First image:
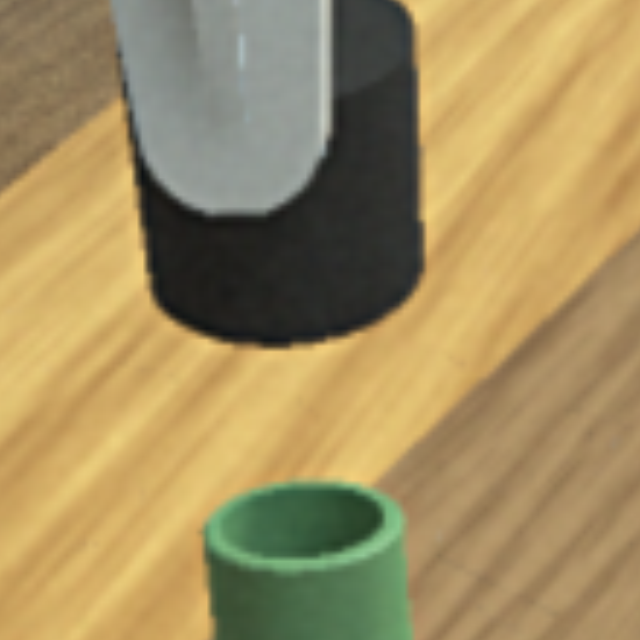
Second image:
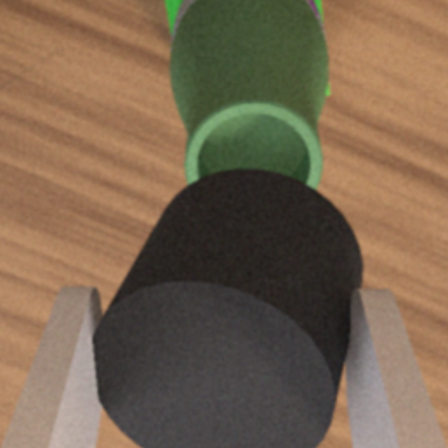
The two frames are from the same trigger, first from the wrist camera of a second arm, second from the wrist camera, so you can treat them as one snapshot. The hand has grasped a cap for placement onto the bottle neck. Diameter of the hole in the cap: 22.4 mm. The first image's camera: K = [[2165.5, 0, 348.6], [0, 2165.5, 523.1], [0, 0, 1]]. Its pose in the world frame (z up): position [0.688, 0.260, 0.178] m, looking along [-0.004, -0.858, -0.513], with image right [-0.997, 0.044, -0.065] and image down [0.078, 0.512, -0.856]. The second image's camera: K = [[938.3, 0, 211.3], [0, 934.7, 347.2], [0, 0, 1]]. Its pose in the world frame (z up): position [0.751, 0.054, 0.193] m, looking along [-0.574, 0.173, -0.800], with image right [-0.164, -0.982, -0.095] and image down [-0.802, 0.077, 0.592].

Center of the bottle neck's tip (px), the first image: (302, 521)
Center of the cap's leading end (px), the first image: (286, 270)
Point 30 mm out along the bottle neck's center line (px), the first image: (278, 242)
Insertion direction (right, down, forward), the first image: [0.07, 0.89, 0.44]
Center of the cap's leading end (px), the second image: (256, 264)
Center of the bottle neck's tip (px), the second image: (253, 167)
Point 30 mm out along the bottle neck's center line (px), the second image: (258, 271)
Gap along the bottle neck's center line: 27.2 mm
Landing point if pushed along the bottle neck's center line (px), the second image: (252, 171)
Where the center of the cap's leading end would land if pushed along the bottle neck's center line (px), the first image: (307, 521)

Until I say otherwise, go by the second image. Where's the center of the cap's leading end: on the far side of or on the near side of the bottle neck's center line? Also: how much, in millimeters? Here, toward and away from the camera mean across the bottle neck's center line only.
Far side, 0.6 mm

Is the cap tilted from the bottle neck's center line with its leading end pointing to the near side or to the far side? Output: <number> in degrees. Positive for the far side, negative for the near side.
-1.5
